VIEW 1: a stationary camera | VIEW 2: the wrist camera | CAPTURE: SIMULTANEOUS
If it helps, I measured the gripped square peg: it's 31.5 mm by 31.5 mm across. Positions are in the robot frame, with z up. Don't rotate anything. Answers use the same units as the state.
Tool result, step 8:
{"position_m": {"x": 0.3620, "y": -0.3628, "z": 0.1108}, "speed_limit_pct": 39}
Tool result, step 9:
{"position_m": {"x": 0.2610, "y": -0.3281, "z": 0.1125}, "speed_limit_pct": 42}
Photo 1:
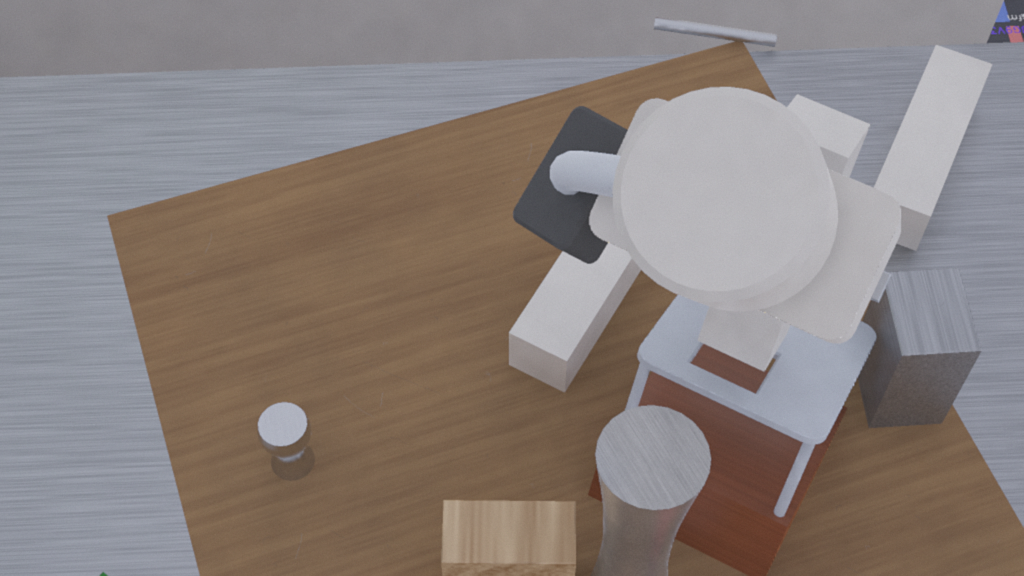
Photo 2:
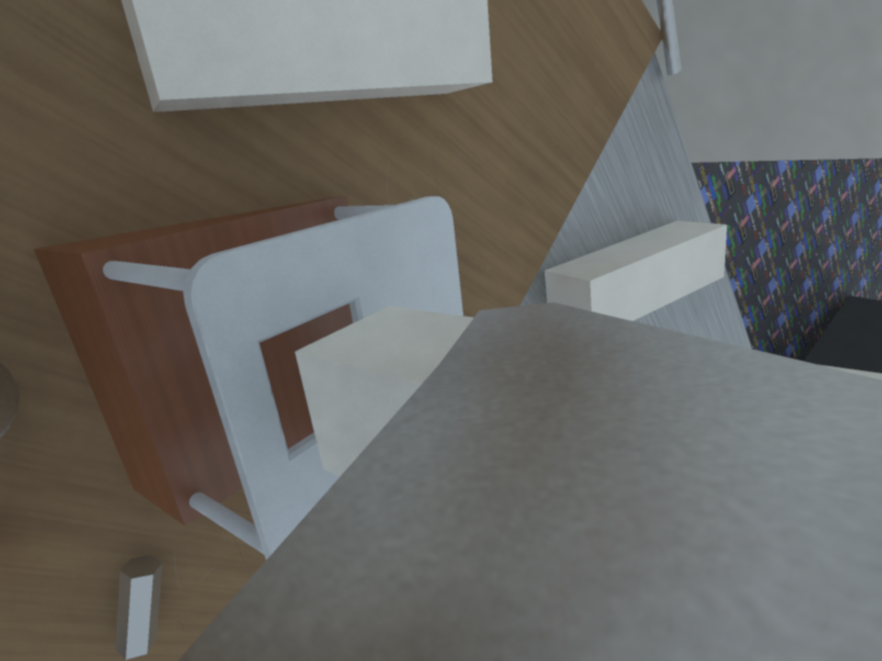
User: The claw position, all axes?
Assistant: {"x": 0.2610, "y": -0.3281, "z": 0.1125}

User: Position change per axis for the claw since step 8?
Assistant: {"x": -0.1010, "y": 0.0347, "z": 0.0017}
